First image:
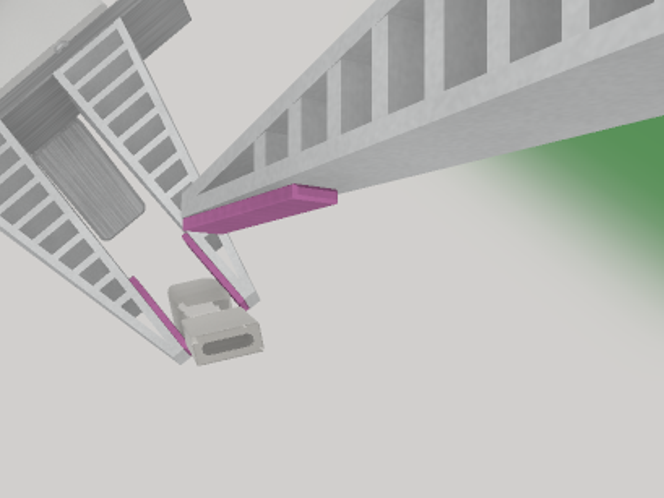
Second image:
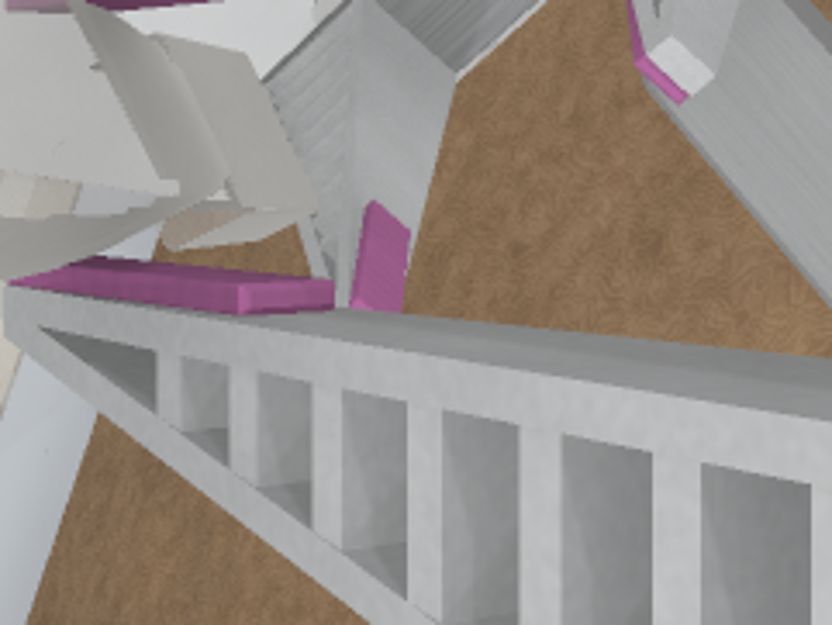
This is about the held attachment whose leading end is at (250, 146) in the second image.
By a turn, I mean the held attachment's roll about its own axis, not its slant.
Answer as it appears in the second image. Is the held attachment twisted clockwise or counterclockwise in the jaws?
Counterclockwise
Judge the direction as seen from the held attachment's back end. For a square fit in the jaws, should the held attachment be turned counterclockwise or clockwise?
Clockwise
